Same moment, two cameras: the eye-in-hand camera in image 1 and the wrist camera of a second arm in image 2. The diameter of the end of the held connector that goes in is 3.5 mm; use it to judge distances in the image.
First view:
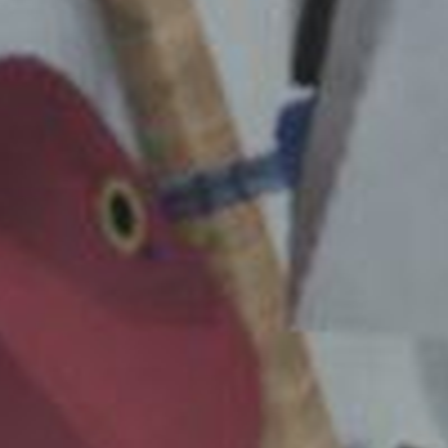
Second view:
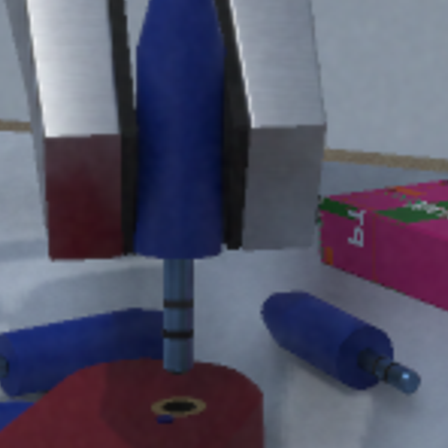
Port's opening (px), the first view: [121, 215]
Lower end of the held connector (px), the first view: [165, 205]
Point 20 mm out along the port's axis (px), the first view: [331, 168]
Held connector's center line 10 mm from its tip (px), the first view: [265, 173]
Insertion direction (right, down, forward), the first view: [-0.84, 0.13, 0.53]
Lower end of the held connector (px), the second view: [177, 371]
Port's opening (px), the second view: [178, 407]
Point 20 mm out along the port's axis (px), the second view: [172, 239]
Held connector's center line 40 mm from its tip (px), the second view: [181, 21]
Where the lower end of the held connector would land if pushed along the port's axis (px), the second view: [179, 407]
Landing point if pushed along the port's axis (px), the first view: [122, 215]
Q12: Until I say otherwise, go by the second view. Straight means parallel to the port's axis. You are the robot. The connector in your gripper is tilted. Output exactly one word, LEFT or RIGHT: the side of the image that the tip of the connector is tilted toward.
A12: LEFT
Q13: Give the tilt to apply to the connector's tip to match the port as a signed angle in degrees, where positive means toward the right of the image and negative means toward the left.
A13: +2°
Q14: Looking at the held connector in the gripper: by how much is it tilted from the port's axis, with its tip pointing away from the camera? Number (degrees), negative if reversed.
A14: -4
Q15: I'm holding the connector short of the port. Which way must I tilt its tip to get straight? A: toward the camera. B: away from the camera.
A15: B
